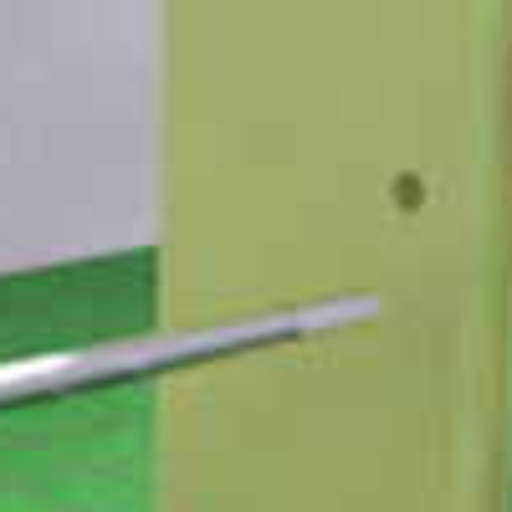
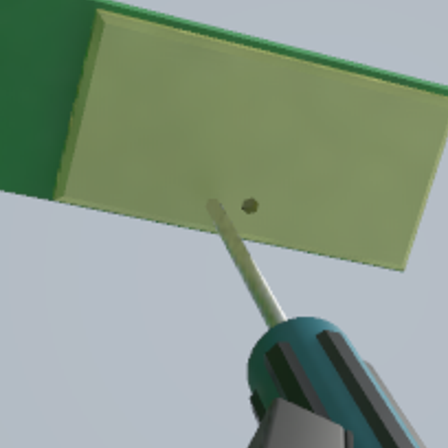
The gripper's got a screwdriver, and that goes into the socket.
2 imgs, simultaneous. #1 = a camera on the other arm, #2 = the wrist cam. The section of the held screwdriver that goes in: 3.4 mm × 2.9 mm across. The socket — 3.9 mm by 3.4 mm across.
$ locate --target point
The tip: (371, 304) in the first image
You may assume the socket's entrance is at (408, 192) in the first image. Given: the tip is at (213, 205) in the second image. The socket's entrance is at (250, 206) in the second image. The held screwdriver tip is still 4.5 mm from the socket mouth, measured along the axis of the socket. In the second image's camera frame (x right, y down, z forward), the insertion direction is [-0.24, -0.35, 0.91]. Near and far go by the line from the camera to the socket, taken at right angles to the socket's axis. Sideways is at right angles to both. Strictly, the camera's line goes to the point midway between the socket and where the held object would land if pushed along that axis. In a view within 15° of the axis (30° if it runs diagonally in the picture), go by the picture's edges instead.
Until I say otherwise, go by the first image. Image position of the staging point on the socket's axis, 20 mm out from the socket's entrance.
(239, 228)
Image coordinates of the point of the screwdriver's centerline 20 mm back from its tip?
(199, 344)
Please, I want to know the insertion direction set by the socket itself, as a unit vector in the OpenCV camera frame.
[0.78, -0.13, 0.61]
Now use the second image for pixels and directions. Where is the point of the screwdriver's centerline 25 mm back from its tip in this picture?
(234, 244)
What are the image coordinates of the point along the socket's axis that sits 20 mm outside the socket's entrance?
(269, 236)
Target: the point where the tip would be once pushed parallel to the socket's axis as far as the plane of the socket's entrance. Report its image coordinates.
(209, 198)
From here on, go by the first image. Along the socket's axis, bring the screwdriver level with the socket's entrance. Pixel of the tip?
(408, 295)
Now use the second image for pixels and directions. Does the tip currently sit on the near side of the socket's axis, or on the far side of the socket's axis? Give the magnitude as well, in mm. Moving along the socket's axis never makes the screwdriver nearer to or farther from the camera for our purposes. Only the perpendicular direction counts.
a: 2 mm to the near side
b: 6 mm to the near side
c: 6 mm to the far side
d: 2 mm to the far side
b
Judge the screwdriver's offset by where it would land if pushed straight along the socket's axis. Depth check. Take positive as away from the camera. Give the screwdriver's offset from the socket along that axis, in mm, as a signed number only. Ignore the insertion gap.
-6
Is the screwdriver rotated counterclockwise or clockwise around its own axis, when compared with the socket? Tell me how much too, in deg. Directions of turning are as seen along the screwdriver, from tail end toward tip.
Unclear from this view: somewhere between 40° clockwise and 5° clockwise. I'd look again from closer, or from another side.
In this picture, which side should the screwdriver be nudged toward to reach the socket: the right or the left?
It should be nudged toward the right.
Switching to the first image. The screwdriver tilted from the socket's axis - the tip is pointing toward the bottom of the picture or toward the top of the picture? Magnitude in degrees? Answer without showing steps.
0°
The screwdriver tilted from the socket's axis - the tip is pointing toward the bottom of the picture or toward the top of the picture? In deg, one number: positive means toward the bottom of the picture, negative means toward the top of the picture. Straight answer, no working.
0
